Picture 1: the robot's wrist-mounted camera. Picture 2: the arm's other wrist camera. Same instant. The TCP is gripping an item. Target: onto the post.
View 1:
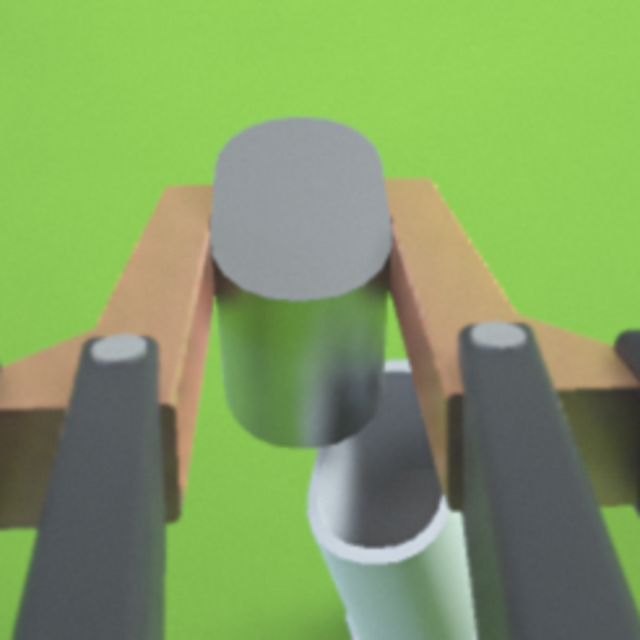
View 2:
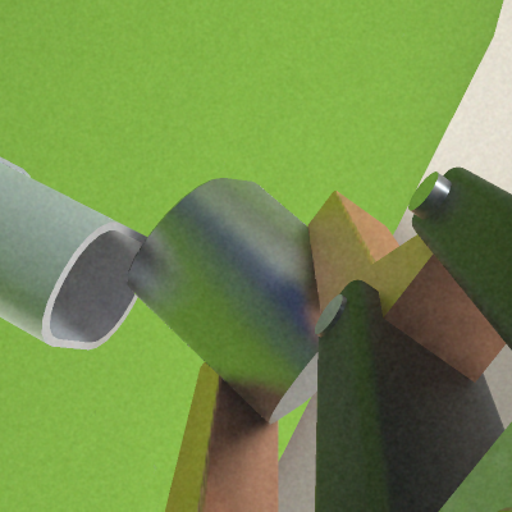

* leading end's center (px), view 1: [302, 345]
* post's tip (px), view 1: [385, 452]
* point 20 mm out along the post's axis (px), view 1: [349, 348]
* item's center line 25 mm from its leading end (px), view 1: [300, 220]
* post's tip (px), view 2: [103, 288]
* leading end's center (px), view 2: [197, 233]
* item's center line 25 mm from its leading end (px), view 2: [313, 338]
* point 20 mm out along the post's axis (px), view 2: [222, 352]
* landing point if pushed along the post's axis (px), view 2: [175, 222]
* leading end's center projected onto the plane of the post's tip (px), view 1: [309, 364]
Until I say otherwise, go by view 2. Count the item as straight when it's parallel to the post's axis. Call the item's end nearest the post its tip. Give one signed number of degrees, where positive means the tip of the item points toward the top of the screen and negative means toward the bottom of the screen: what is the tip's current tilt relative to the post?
15
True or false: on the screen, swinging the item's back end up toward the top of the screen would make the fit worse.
False
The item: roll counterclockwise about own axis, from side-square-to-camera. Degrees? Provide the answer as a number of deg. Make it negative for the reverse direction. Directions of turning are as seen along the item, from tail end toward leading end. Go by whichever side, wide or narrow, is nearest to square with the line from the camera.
17
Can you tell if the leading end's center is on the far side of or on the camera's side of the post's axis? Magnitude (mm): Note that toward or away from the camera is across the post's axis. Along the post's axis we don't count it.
far side, 13 mm
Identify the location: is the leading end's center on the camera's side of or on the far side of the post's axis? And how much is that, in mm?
far side, 13 mm
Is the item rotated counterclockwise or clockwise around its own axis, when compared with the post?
counterclockwise
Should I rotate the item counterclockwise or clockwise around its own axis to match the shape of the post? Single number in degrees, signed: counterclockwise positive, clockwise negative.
-14
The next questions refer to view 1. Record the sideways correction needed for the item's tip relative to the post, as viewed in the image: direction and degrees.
Right, 13°
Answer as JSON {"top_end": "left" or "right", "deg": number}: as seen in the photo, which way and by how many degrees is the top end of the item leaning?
{"top_end": "right", "deg": 13}
